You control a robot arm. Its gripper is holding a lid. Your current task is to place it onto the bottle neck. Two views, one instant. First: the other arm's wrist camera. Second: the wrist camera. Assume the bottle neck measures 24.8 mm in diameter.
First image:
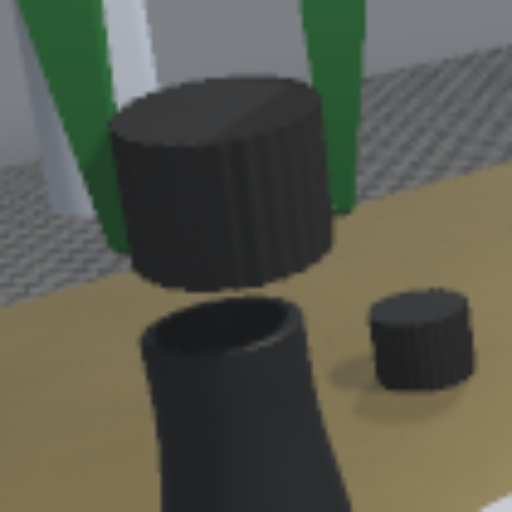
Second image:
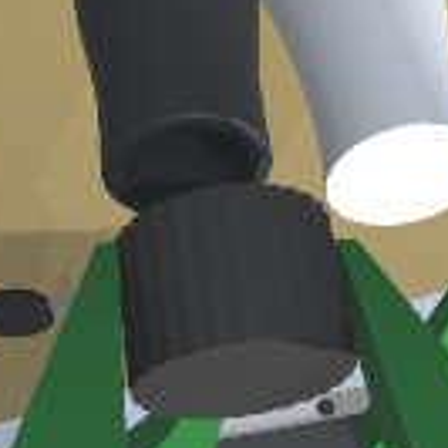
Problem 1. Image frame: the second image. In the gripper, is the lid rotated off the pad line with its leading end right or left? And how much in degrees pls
4° left
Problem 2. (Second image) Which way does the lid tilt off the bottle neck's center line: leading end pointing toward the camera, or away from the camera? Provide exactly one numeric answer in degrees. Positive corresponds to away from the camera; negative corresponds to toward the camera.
-7
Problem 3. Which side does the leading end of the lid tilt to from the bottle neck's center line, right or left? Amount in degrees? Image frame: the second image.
1° left
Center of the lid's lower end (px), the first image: (233, 247)
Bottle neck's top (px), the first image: (220, 324)
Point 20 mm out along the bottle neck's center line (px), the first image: (197, 194)
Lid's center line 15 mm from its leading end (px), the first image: (219, 151)
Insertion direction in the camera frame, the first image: [0.13, 0.92, 0.36]
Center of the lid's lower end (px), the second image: (222, 237)
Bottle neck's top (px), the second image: (187, 171)
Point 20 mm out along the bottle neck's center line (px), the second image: (201, 290)
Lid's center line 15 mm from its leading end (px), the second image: (237, 337)
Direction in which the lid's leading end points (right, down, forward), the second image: [-0.09, -0.82, 0.57]
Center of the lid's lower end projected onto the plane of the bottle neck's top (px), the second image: (213, 171)
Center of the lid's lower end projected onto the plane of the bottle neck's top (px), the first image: (245, 320)
